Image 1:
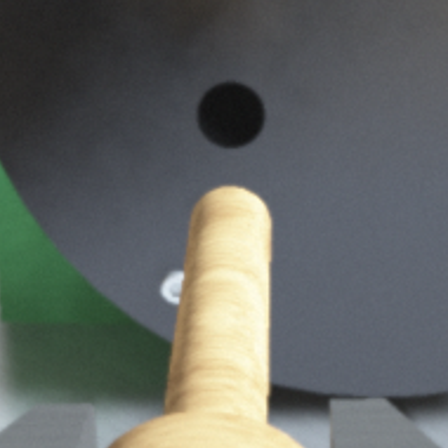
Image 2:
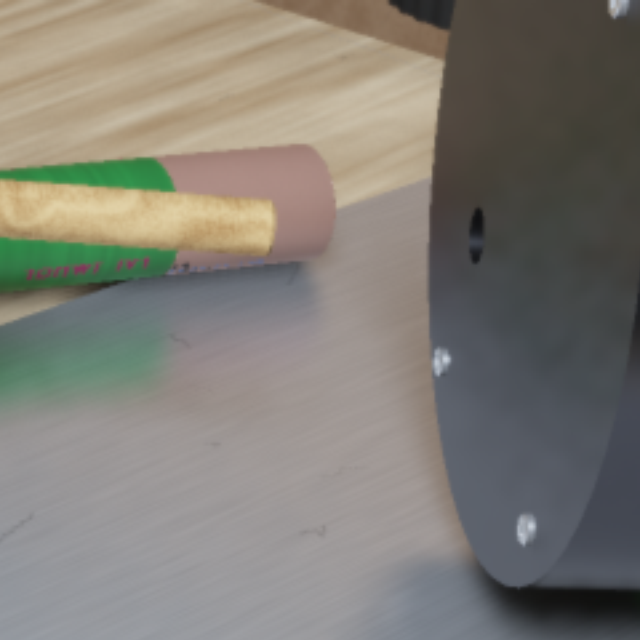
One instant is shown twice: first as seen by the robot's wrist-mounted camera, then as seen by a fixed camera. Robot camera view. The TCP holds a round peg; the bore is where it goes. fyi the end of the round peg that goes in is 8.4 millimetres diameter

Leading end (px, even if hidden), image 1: (230, 222)
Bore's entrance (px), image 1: (231, 115)
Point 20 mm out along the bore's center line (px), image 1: (236, 176)
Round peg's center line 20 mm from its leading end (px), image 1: (223, 309)
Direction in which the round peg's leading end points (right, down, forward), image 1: [-0.01, -0.56, 0.83]
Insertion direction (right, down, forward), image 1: [-0.07, -0.56, 0.83]
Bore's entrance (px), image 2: (476, 236)
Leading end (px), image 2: (272, 228)
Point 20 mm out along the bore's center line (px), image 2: (346, 229)
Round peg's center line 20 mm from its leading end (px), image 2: (138, 218)
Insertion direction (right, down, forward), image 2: [0.98, 0.02, 0.19]
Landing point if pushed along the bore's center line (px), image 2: (474, 237)
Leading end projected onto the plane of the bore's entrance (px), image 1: (222, 120)
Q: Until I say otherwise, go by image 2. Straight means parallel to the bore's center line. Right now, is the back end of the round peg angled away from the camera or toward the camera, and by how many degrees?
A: Away from the camera, 3 degrees
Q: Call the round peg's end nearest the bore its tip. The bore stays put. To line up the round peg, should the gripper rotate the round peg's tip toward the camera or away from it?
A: Rotate the tip 3° away from the camera.
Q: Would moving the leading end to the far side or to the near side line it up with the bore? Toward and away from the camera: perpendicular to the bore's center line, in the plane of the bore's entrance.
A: Near side
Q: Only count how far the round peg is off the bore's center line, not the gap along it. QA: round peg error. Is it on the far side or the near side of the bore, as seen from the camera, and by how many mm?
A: Far side, 1 mm
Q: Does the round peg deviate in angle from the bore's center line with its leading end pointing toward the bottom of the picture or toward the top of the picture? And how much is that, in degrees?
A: 1° down
